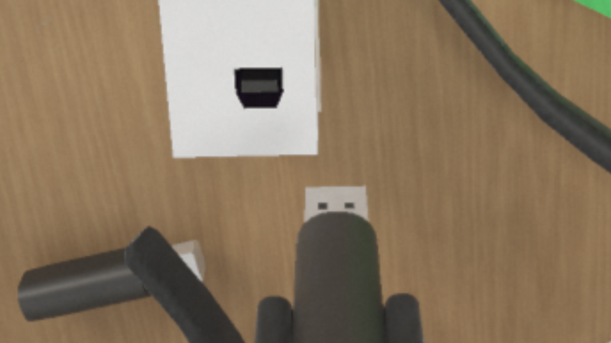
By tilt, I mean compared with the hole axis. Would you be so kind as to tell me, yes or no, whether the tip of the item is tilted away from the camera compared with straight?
Yes

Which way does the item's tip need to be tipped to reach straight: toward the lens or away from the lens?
Toward the lens, by 2°.

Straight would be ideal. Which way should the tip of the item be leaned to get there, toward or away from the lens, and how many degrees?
Toward the lens, 2°

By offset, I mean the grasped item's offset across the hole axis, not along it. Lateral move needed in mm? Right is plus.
-12.8 mm

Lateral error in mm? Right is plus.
12.8 mm

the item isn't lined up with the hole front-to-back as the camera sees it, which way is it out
forward, toward the camera

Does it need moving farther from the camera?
Yes.

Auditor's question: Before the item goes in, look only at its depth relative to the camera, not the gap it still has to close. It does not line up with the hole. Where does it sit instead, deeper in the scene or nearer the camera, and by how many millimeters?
Nearer the camera, 4.5 mm
